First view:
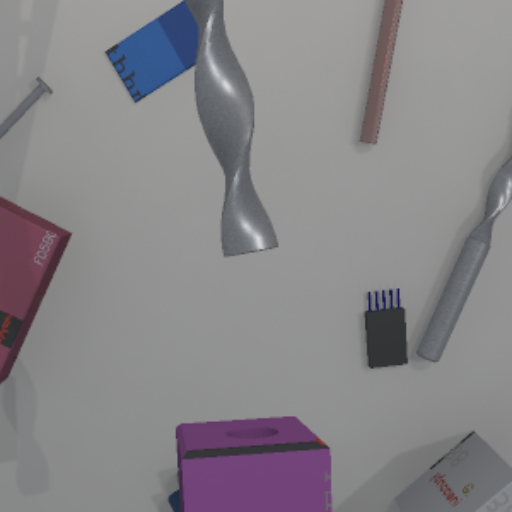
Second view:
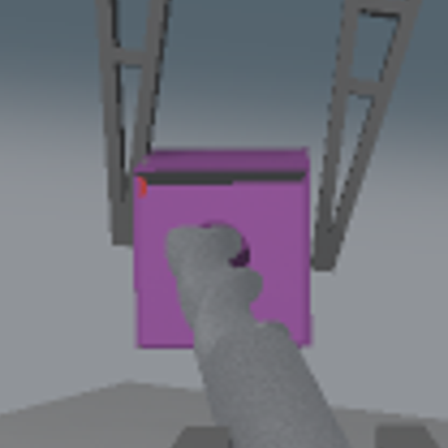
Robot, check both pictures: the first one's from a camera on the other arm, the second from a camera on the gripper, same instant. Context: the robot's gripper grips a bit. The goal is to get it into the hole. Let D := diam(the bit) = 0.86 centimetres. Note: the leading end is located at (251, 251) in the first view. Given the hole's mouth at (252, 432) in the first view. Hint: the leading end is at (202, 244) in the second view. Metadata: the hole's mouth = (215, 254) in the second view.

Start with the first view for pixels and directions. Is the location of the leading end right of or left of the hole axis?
Right
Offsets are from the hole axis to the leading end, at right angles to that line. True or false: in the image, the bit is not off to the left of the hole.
True
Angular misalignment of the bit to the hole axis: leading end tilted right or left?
Right
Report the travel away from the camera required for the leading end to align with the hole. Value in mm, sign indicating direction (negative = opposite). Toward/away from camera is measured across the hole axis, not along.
6.0
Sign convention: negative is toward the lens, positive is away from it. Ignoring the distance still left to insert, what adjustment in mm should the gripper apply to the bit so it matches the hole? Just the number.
6.0
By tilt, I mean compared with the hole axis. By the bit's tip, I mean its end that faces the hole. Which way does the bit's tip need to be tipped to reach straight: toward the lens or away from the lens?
Away from the lens, by 2°.
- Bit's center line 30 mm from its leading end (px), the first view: (215, 48)
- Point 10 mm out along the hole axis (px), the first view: (249, 374)
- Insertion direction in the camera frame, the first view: [0.04, 0.99, 0.16]
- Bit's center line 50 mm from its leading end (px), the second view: (248, 359)
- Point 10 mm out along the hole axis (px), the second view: (211, 267)
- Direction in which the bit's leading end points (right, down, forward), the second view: [-0.15, -0.12, 0.98]
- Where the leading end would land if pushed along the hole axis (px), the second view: (214, 208)
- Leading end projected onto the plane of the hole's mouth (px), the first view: (258, 440)
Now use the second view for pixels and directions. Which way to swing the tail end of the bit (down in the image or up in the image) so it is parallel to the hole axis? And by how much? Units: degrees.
Up, 3 degrees
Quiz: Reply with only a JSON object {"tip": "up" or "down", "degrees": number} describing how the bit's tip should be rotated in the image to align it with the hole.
{"tip": "down", "degrees": 3}
